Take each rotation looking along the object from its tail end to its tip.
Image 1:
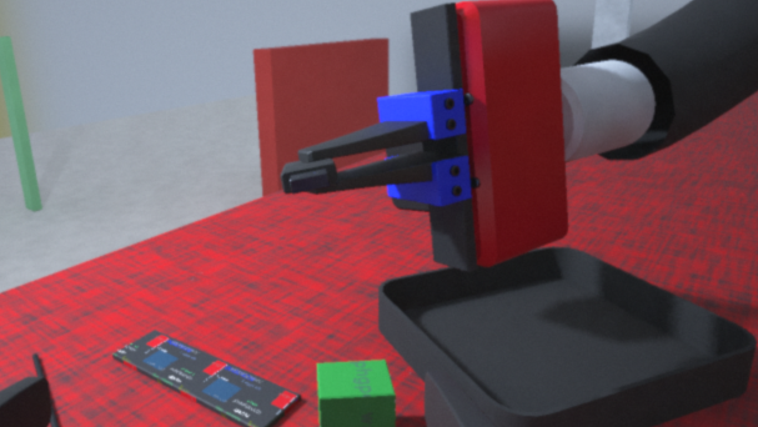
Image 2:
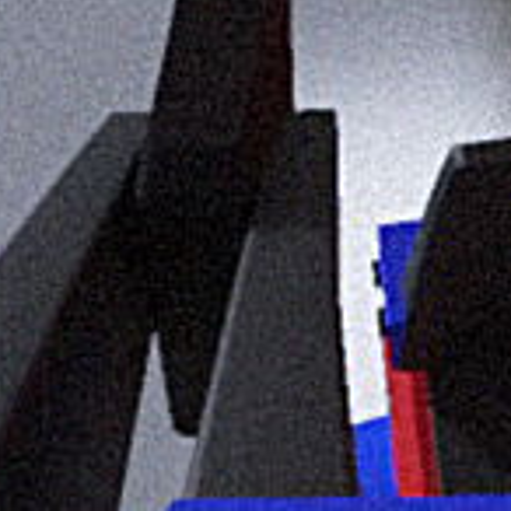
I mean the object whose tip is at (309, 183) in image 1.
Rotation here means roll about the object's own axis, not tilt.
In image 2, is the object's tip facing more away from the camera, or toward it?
away
